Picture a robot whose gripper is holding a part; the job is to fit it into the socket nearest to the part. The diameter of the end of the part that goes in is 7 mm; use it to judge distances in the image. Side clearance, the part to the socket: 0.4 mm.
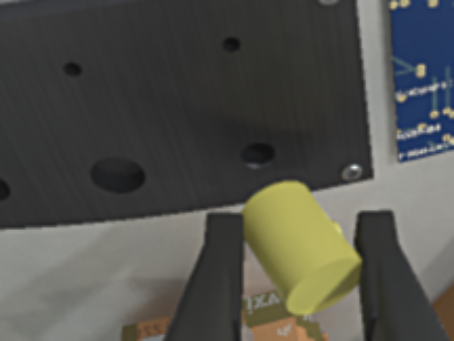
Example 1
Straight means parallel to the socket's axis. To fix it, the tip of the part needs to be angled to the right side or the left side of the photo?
It needs to be angled to the right side.
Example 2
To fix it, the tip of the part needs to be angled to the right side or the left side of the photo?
It needs to be angled to the right side.
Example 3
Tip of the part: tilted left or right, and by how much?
Left by 20°
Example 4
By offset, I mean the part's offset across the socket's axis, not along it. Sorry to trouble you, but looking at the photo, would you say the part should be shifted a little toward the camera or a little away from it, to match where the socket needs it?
toward
